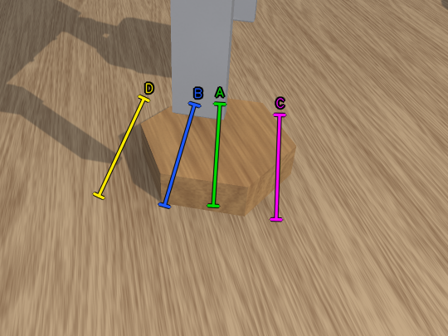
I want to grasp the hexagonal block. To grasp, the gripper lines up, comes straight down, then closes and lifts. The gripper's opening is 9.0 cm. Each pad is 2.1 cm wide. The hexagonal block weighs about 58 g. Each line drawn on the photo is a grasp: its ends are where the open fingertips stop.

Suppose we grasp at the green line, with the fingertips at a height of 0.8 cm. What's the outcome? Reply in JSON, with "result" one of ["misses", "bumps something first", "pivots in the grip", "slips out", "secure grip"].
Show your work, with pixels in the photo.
Open fingertips: [213, 205] and [219, 104]
Way in: clear.
The fingers overlap it by 1.2 cm from their tips.
Width at the pads: 7.6 cm
Once gripped, the pads press on it about 5° from head-on.
Weight: about 58 g
Center of mass: [216, 149], 0.1 cm horizontally from the middle of where it's gripped
The pads can hold that.
Answer: {"result": "secure grip"}
